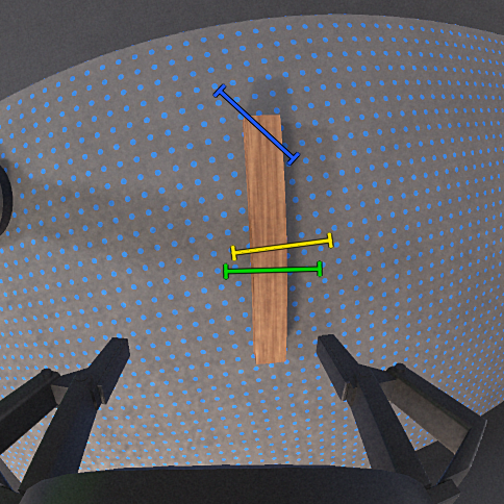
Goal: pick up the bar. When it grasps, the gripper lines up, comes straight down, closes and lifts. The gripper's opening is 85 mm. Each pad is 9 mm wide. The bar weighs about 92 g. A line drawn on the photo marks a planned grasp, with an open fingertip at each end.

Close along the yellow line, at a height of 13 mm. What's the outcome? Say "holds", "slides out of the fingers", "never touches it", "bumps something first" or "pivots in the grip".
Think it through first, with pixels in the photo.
Open fingertips: [233, 253] and [330, 240]
Way in: clear.
The fingers overlap it by 12 mm from their tips.
Width at the pads: 27 mm
Once gripped, the pads press on it head-on.
Weight: about 92 g
Center of mass: [267, 247], 1 mm horizontally from the middle of where it's gripped
The pads can hold that.
Answer: holds
